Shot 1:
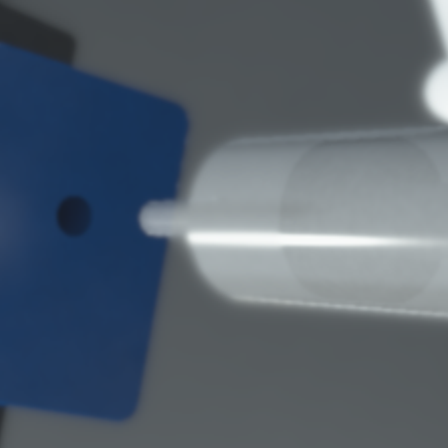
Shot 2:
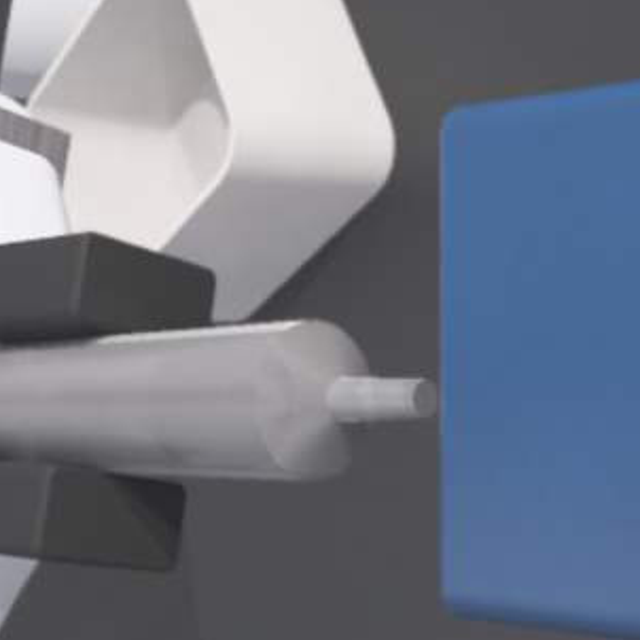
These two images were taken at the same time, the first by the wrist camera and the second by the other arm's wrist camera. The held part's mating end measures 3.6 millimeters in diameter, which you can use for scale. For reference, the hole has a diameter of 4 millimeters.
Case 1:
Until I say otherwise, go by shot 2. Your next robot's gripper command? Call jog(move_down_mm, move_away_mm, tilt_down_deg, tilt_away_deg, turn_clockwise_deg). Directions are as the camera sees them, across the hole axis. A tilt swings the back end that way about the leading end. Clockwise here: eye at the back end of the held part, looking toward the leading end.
jog(-0.2, -1.0, -1, -5, 0)
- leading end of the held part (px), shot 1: (152,218)
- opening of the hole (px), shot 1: (74,216)
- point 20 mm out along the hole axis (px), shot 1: (199,219)
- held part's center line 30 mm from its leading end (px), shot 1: (424,221)
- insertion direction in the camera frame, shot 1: [-0.57, -0.02, 0.82]
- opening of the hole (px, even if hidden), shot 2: (546,398)
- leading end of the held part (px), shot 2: (425,398)
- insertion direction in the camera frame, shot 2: [0.80, 0.00, -0.60]
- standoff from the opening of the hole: 11.6 mm
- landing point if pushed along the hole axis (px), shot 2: (554,400)
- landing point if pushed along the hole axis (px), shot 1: (83,216)
